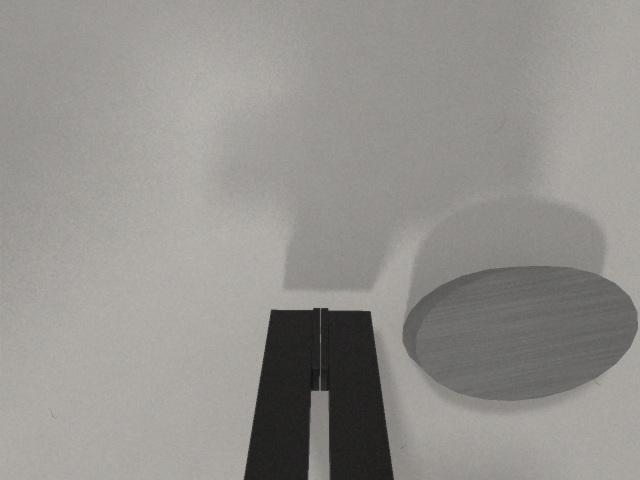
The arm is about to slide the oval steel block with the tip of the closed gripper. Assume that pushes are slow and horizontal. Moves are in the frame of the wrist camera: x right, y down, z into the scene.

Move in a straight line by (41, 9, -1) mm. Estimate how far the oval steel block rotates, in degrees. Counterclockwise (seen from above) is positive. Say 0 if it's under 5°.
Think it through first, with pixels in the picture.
The push goes from (320, 318) to (444, 346).
In the picture, it goes mostly right.
The center of mass is at (511, 328). Projected to the push's height, it's at (515, 329).
The push's line passes below the center of mass.
Pushing right, below the center of mass, turns it counterclockwise.
Answer: 13

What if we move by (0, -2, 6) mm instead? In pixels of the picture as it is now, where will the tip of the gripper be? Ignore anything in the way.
(320, 308)

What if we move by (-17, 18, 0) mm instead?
(270, 371)

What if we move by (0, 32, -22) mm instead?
(320, 444)

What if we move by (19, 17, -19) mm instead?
(386, 388)

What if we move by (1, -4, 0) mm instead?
(323, 307)
